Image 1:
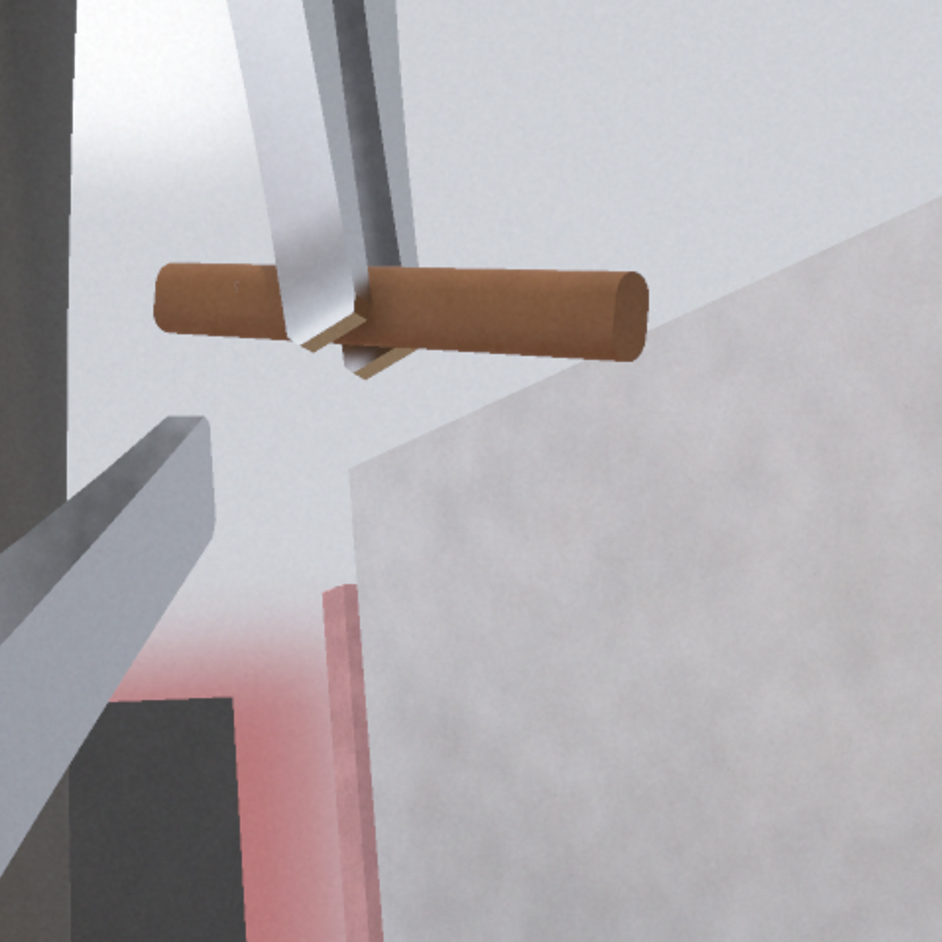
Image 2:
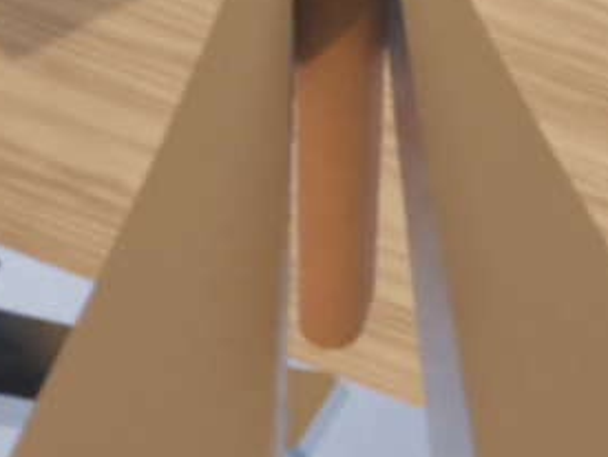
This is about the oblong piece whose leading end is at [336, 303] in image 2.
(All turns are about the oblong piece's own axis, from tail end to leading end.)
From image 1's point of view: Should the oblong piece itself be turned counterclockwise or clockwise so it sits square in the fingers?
clockwise

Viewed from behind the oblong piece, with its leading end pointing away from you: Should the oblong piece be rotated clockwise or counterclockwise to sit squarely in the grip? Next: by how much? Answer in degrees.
16.4° counterclockwise

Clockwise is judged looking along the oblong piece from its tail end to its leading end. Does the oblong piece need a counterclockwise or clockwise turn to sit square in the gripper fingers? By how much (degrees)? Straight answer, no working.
16.4° counterclockwise
